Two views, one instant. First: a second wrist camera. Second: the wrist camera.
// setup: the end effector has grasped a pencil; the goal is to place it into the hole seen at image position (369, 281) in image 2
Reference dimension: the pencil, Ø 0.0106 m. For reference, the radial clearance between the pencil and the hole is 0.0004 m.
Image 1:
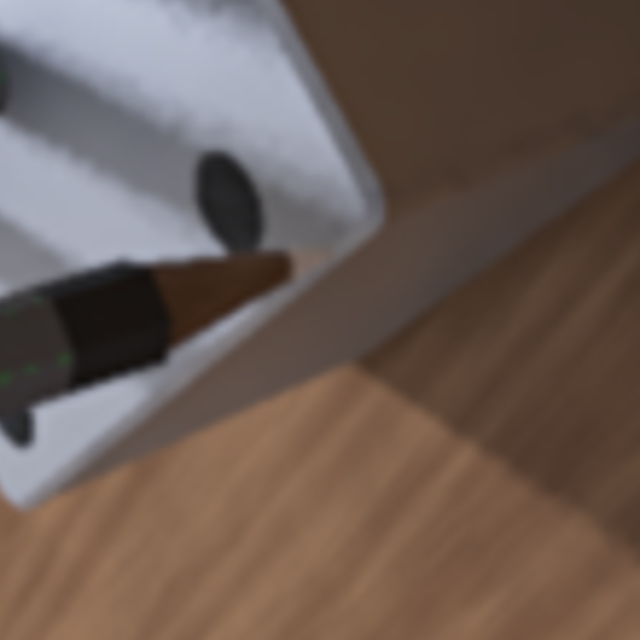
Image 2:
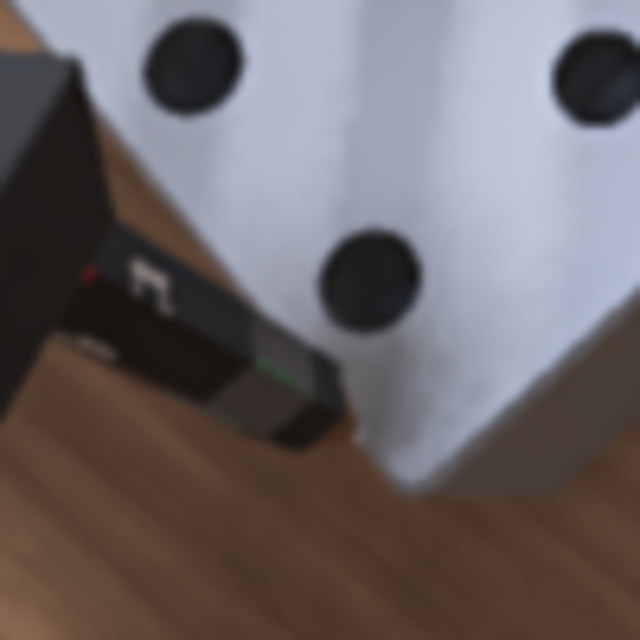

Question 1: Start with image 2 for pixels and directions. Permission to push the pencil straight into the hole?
No. Swing the pencil's rear end 7.9 degrees down in the image, pivoting on its leading end. Move the pencil 15.7 mm up in the image and 3.1 mm away from the camera. Then slide it straight in.
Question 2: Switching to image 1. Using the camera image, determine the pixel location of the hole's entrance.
(228, 203)
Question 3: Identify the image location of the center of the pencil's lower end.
(330, 251)
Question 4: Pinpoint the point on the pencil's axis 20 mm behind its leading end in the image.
(147, 310)
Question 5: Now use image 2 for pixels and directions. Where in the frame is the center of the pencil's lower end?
(358, 435)
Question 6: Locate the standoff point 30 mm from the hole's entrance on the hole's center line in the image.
(273, 255)
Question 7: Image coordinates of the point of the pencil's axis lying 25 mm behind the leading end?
(281, 391)
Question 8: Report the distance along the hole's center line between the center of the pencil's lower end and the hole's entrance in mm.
0.2 mm
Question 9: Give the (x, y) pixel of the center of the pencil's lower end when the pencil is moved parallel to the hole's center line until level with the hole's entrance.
(358, 435)
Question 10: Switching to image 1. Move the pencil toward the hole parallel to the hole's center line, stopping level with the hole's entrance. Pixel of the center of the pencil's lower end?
(332, 250)
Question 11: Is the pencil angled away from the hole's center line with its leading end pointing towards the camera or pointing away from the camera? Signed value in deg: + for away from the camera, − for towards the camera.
-6.9
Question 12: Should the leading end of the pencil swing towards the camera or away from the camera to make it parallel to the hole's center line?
Away
